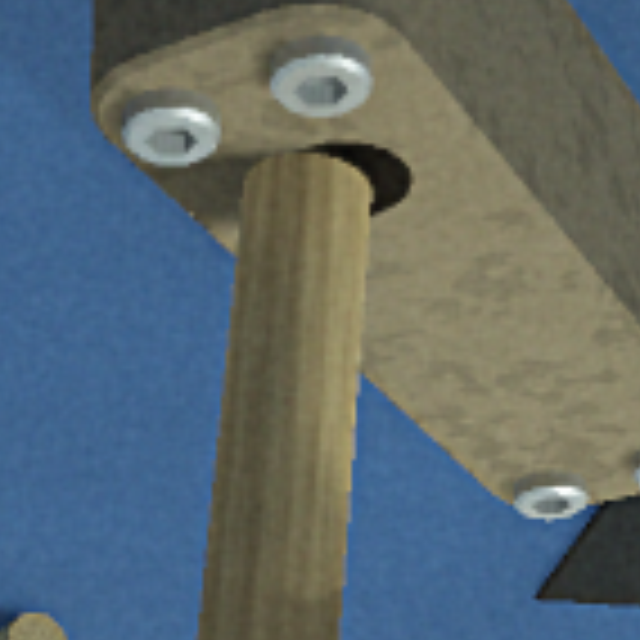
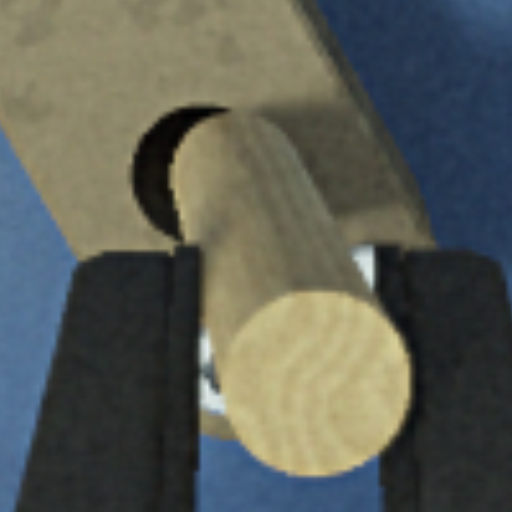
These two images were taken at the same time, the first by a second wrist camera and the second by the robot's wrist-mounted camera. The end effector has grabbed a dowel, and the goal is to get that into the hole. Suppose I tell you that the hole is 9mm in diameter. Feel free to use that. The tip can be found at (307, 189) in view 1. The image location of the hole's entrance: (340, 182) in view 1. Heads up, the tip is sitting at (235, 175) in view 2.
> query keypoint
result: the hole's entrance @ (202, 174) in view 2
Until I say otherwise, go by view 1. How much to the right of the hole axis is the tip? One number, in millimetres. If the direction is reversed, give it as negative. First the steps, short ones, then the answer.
Tip at (307, 189), hole at (340, 182)
Gap along the axis ≈ 0.5 mm
Pushed straight in, it lands at (307, 182)
Its miss has a component of 33.5 px to the left
Scale that way ≈ 15.79 px/mm
Offset = 33.5 / 15.79 = 2.1 mm
Answer: -2.1
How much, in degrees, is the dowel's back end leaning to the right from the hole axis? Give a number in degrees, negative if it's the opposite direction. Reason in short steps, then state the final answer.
Tip at (307, 189)
20 mm back along its center line: (282, 472)
If it were straight, that would be at (312, 473)
The difference has a component of 29.6 px to the left
At about 16.94 px/mm, that's 29.6 / 16.94 = 1.7 mm
Its back end leans asin(1.7 / 20) = 5° that way, so its tip points to the right
Answer: -5
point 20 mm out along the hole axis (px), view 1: (348, 465)
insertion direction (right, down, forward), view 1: [0.00, -0.88, 0.47]
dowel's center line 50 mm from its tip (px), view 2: (313, 377)
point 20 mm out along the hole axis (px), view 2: (190, 237)
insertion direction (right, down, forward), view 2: [0.01, -0.08, 1.00]
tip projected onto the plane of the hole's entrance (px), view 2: (235, 174)
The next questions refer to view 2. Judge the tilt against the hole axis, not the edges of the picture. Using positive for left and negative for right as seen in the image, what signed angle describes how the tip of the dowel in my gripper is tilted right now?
5°
